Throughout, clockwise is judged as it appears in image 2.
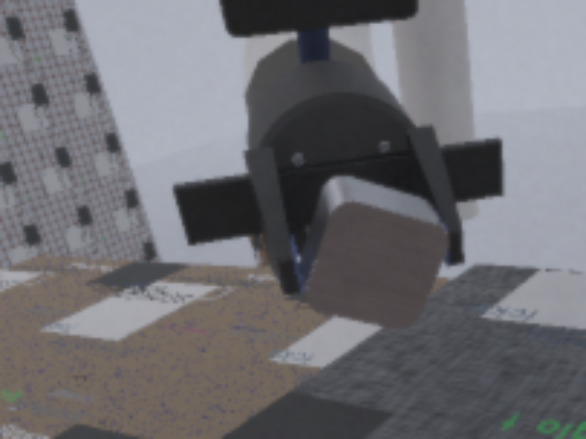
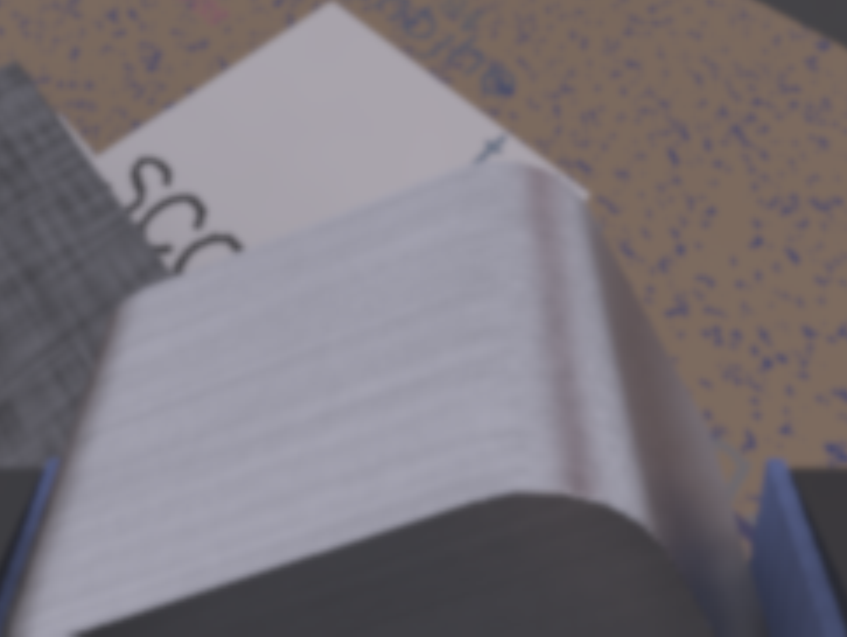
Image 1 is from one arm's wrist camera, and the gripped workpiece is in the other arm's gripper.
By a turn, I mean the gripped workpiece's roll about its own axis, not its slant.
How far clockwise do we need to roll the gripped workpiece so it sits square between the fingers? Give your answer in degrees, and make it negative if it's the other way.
+26
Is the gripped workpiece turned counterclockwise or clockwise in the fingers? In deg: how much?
counterclockwise, 26 deg
